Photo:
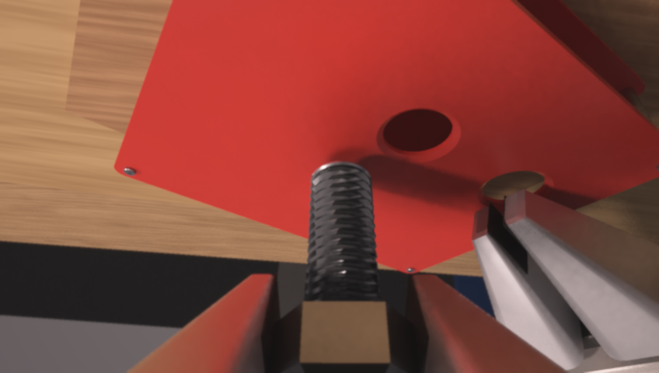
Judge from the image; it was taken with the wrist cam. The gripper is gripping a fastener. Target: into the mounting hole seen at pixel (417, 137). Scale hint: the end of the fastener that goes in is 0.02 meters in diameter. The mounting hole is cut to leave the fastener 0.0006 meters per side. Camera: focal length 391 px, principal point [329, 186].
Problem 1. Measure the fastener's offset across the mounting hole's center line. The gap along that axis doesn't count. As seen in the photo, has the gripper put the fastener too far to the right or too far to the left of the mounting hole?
It has put it too far to the left.
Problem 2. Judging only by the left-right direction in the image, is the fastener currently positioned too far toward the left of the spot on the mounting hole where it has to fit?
Yes
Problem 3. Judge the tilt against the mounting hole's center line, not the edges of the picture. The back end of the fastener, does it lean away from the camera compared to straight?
No
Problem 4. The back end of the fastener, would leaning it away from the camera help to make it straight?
Yes
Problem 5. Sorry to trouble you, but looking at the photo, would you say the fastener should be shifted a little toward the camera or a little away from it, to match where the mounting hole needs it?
toward
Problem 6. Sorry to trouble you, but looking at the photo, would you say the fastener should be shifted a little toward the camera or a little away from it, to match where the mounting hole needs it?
toward
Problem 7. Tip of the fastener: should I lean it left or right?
Right.
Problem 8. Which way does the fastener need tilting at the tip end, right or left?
Right
